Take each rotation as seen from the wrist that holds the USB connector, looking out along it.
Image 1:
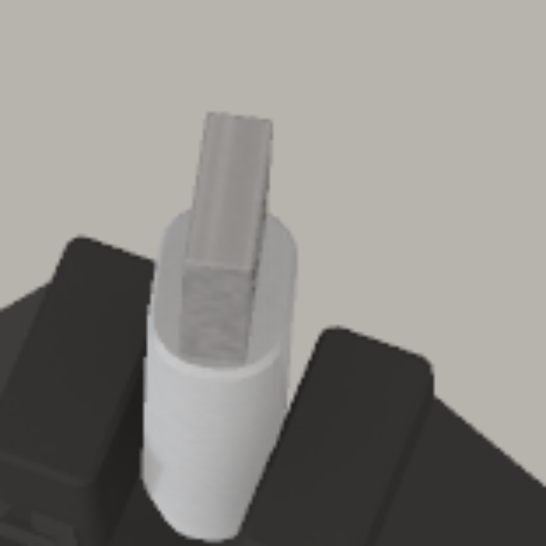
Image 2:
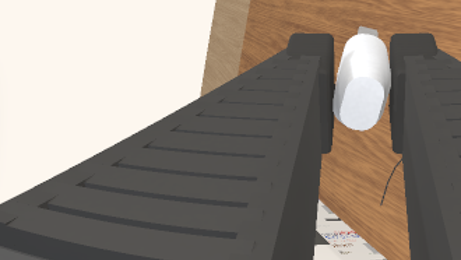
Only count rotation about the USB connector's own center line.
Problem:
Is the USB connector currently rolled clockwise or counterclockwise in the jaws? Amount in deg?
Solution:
clockwise, 14°
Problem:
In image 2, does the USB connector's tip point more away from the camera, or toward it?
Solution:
away
